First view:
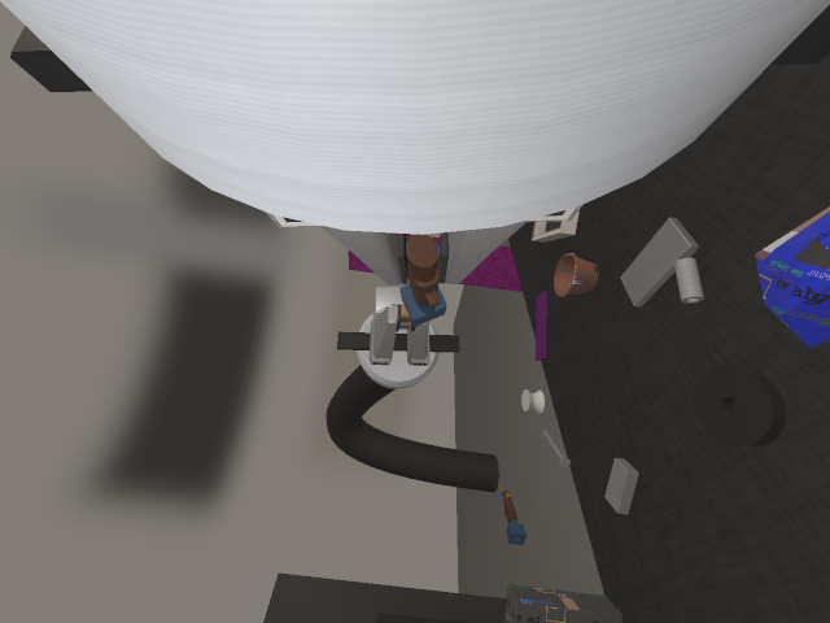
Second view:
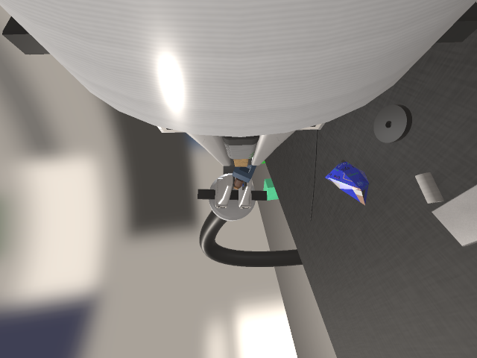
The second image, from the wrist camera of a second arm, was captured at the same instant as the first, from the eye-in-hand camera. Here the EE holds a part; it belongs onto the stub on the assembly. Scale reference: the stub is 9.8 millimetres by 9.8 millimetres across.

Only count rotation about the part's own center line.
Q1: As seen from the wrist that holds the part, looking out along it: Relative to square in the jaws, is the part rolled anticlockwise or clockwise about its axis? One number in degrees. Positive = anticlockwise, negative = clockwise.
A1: +23
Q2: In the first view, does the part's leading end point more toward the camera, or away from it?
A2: away
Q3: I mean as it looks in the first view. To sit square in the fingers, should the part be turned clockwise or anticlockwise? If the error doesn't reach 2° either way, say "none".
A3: clockwise
